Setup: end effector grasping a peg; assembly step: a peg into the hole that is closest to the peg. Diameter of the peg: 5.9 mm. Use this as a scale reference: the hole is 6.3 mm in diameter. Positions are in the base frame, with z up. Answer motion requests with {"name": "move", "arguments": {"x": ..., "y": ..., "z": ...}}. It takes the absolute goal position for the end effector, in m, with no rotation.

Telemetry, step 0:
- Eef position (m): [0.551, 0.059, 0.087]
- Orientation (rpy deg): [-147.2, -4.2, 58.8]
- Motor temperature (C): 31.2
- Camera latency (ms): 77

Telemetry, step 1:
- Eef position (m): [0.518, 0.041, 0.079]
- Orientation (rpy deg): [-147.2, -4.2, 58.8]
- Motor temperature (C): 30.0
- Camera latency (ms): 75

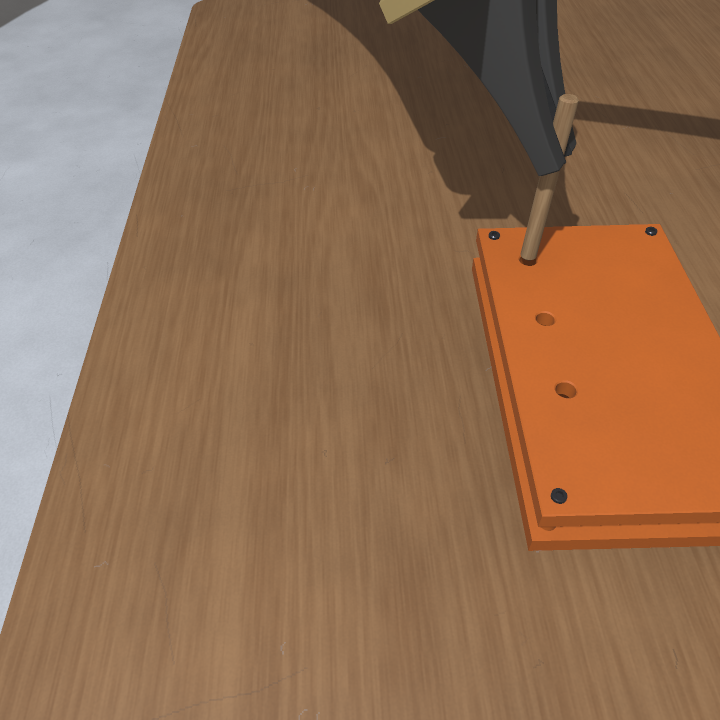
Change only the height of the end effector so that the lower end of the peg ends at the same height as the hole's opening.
{"name": "move", "arguments": {"x": 0.518, "y": 0.041, "z": 0.077}}

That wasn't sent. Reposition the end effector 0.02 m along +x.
{"name": "move", "arguments": {"x": 0.538, "y": 0.041, "z": 0.079}}

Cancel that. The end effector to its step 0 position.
{"name": "move", "arguments": {"x": 0.551, "y": 0.059, "z": 0.087}}
